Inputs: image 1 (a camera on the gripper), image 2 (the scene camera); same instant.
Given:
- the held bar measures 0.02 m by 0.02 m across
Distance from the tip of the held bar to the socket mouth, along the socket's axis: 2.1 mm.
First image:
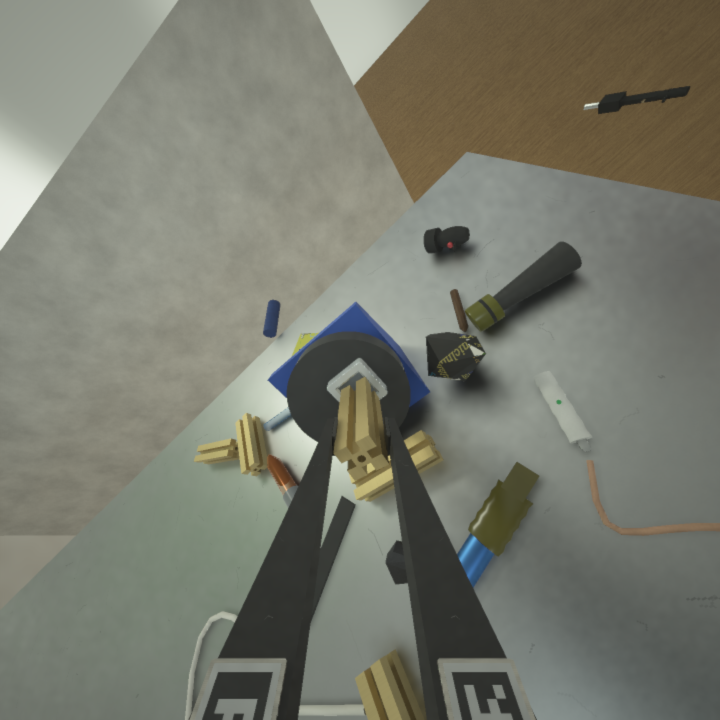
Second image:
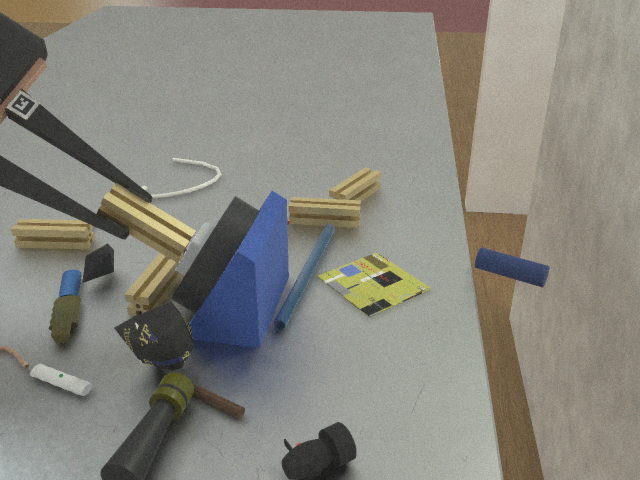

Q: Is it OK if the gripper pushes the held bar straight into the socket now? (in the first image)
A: Not yet. Twist the held bar 9 degrees counterclockwise, as seen from its tail end. Move the held bar 2.1 mm left and 1.5 mm toward the camera. Then slide it straight in.

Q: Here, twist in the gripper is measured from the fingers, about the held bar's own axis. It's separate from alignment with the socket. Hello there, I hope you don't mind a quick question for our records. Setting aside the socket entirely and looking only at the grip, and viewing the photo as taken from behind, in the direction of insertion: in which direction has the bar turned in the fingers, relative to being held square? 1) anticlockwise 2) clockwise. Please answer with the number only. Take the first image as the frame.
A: 1

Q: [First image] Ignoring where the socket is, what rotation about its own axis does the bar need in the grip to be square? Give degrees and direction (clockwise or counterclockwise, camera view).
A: 31° clockwise
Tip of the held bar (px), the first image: (360, 394)
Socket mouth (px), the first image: (357, 390)
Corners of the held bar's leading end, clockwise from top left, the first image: (341, 389), (365, 376), (379, 398), (355, 410)
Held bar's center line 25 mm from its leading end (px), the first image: (360, 412)
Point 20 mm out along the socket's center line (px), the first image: (357, 404)
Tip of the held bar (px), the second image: (186, 246)
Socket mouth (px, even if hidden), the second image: (190, 245)
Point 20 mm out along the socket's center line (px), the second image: (167, 231)
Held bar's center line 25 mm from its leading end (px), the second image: (157, 229)
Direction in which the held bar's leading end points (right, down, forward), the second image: [0.84, 0.52, 0.12]
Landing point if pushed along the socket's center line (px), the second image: (188, 248)
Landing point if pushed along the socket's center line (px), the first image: (360, 392)

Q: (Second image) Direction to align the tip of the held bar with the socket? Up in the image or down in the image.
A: Up

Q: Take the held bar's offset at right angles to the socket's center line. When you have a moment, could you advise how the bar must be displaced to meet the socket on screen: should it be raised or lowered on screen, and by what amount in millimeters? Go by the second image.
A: Raised, 2.4 mm

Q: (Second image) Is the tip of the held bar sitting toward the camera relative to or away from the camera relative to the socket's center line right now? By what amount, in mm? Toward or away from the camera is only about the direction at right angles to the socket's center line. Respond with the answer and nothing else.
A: 1.0 mm away

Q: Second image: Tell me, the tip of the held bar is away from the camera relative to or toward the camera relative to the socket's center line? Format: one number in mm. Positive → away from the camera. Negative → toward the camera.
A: +1.0

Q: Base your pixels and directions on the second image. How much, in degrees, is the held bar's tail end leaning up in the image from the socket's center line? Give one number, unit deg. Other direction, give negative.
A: 0
